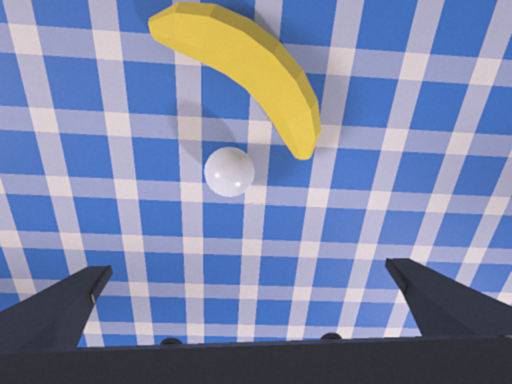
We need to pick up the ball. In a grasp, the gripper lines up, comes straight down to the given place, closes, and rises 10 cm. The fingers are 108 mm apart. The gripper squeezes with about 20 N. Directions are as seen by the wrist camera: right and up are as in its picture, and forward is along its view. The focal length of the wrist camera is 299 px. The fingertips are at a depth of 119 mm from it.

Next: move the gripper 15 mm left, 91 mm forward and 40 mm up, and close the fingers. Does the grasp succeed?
Yes.

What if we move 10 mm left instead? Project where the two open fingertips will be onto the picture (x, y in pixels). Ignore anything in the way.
(86, 268) and (359, 261)
